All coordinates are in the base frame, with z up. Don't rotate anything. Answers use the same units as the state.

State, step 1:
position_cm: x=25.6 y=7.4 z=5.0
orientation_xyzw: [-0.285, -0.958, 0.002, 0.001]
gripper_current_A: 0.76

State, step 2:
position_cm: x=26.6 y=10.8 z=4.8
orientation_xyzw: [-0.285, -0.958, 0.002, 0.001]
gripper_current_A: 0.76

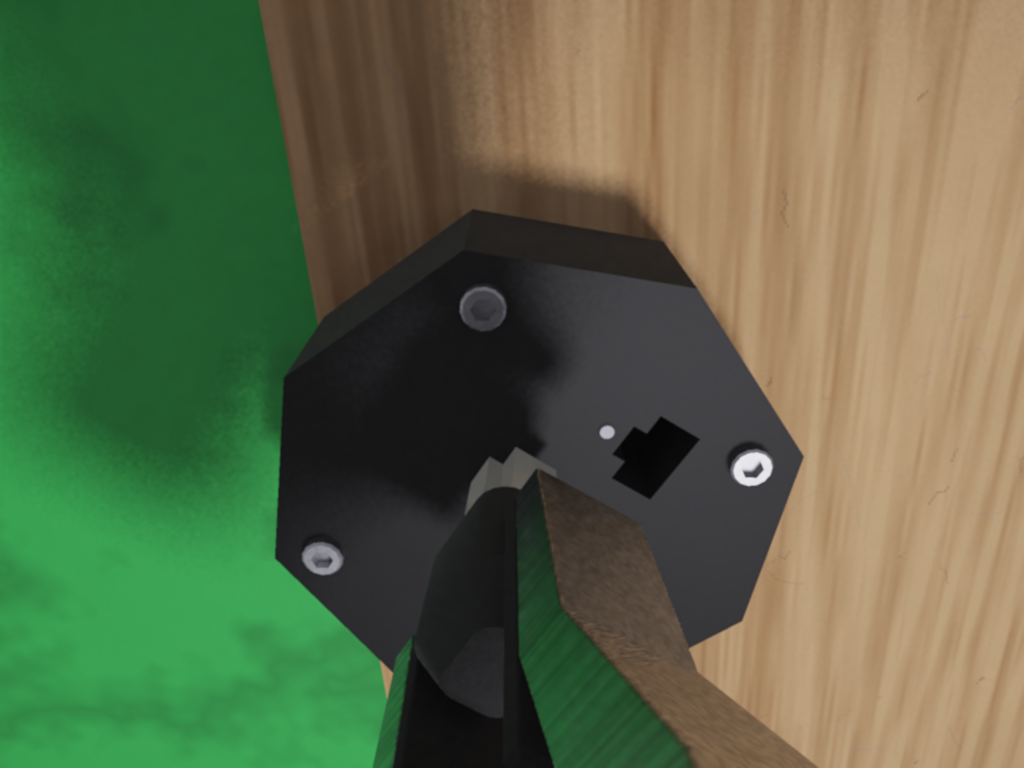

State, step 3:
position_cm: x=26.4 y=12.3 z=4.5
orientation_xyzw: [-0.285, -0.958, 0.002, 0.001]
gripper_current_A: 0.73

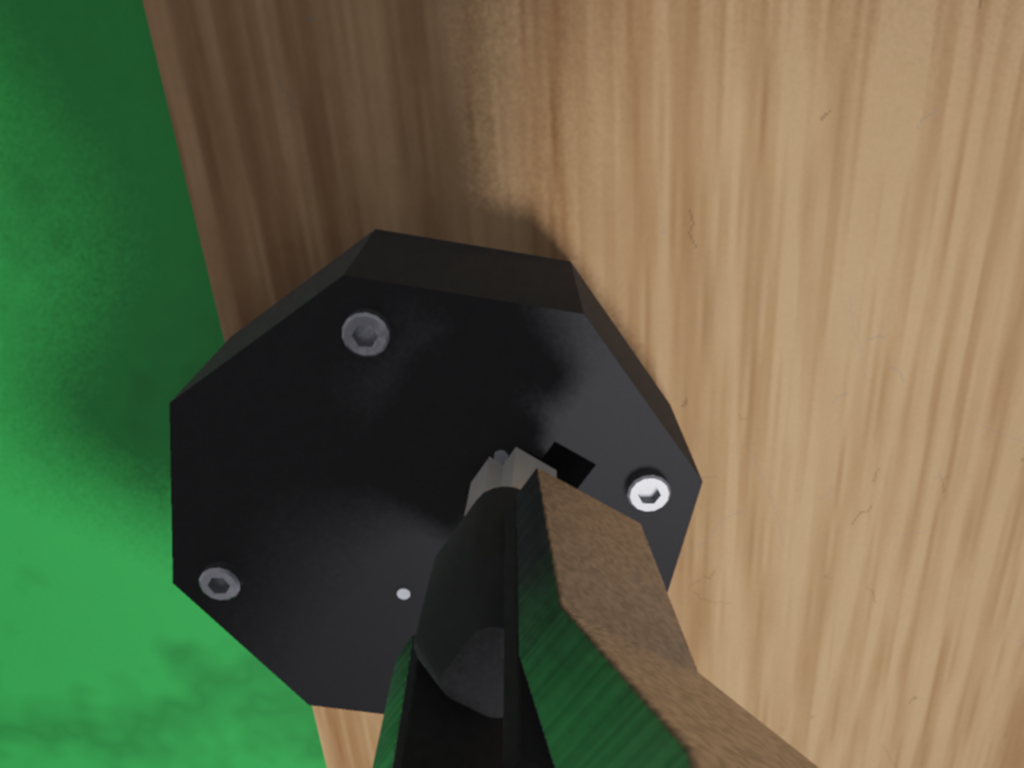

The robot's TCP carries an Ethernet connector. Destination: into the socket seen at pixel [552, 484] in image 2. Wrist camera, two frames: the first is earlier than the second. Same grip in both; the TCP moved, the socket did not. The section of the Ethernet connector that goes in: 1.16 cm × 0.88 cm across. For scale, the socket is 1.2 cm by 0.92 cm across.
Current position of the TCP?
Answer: x=26.4 y=12.3 z=4.5
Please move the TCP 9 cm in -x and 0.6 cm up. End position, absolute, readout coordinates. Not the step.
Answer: x=17.4 y=12.3 z=5.1
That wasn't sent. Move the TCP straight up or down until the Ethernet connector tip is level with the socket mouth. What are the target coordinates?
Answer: x=26.4 y=12.3 z=4.4
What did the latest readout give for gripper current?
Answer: 0.73 A
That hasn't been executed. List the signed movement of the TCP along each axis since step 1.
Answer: x=0.8 y=4.9 z=-0.5
